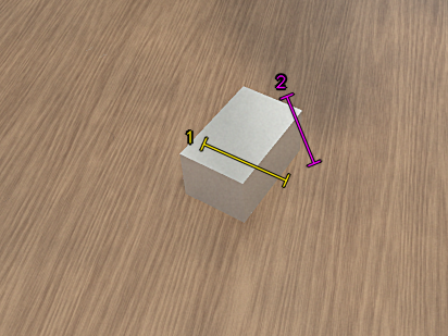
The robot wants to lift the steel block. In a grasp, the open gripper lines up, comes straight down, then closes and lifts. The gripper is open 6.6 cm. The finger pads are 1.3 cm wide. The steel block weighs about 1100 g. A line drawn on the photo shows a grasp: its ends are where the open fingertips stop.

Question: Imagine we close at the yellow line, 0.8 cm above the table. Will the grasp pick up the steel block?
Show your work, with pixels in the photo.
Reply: Open fingertips: (203, 144) and (286, 180)
Way in: clear.
The fingers overlap it by 3.2 cm from their tips.
Width at the pads: 4.6 cm
Once gripped, the pads press on it head-on.
Weight: about 1100 g
Center of mass: (243, 152), 0.2 cm horizontally from the middle of where it's gripped
The pads can hold that.
Answer: Yes
